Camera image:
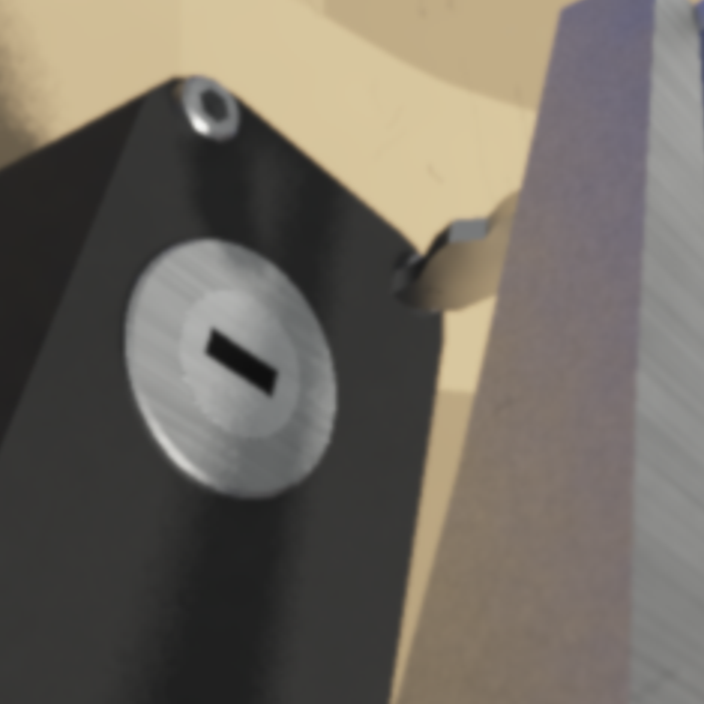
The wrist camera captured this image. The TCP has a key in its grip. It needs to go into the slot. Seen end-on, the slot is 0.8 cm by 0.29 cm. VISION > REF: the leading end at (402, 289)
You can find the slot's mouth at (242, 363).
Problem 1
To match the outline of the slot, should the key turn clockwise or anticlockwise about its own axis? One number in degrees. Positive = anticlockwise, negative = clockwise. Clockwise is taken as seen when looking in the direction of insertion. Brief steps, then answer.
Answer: Across its leading end, its midline runs from (393, 282) to (411, 296)
Matched to the slot, that would run from (393, 282) to (411, 296)
So it's rolled about 0°
So: 0
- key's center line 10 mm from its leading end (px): (498, 246)
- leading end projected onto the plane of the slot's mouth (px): (242, 361)
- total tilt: 0°
